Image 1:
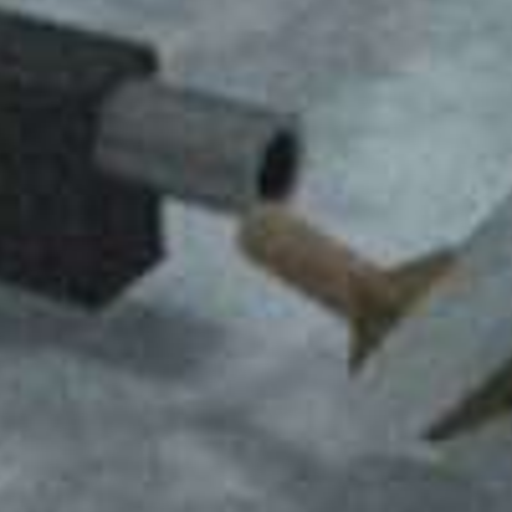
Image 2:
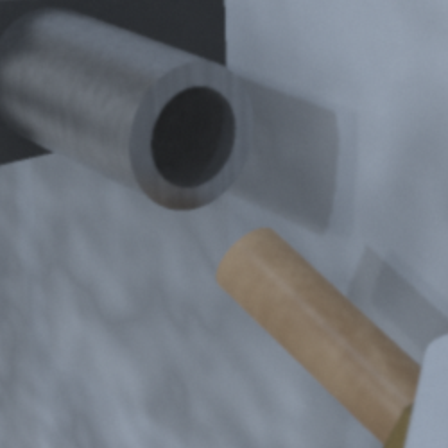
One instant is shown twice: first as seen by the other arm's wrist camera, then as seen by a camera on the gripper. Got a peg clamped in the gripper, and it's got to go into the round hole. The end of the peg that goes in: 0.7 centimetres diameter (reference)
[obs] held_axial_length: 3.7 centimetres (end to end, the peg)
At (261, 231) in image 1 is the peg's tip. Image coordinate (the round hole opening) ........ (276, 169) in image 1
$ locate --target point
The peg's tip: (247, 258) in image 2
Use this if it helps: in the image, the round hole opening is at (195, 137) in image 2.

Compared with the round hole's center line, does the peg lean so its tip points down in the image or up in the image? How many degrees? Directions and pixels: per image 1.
Up, 12 degrees
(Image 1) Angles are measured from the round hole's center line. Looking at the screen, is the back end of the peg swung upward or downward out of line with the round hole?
downward
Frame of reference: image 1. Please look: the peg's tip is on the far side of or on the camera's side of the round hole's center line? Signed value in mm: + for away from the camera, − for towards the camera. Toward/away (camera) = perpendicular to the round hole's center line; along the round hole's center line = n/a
-8.0
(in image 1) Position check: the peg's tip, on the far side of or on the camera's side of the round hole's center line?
Camera's side
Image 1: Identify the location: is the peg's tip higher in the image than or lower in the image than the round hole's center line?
Lower
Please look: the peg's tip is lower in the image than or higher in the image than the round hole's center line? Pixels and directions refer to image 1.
Lower
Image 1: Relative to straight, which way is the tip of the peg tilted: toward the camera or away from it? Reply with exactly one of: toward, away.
away
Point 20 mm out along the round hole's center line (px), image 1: (431, 208)
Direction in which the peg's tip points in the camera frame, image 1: [-0.57, -0.53, 0.63]
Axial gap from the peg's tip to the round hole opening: 4.3 mm
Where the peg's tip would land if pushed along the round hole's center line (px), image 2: (216, 242)
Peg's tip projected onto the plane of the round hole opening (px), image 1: (228, 222)
